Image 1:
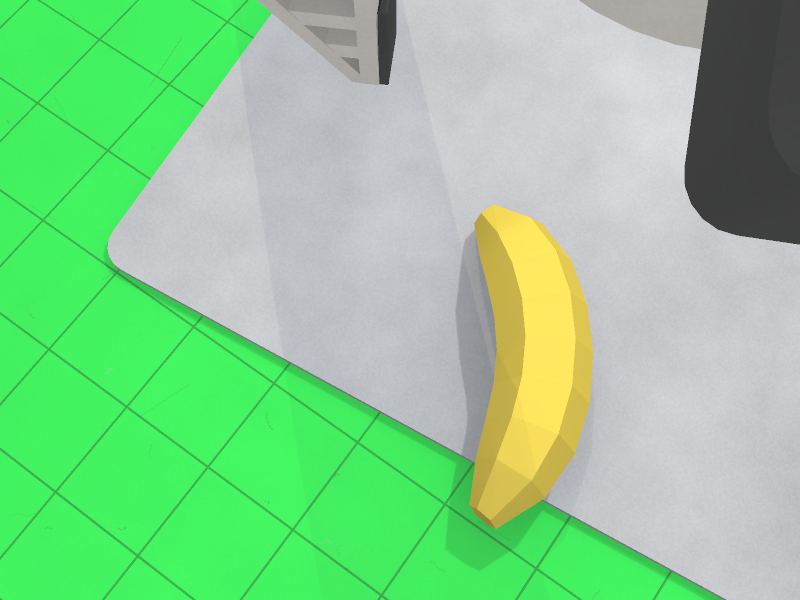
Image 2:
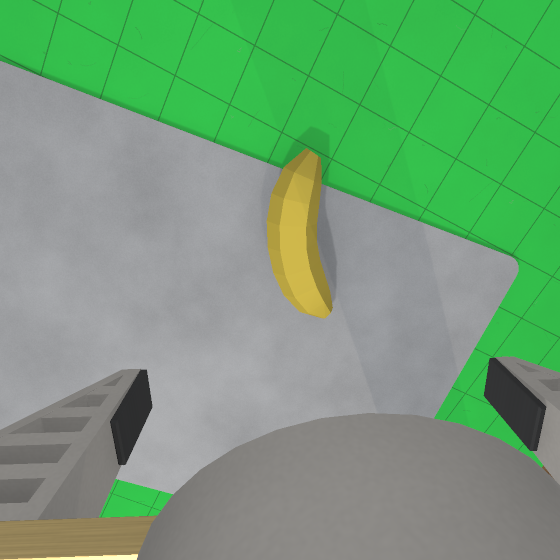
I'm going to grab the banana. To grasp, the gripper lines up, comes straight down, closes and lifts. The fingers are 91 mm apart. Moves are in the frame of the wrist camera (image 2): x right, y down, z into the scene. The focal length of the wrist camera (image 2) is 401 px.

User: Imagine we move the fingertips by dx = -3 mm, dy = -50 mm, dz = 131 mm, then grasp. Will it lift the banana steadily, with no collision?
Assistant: Yes

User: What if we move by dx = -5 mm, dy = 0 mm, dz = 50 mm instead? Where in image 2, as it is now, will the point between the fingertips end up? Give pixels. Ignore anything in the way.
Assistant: (294, 350)

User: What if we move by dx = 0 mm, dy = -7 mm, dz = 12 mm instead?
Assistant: (314, 348)

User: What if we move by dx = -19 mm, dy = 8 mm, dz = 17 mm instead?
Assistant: (252, 392)

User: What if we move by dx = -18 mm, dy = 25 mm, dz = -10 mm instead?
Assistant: (247, 492)
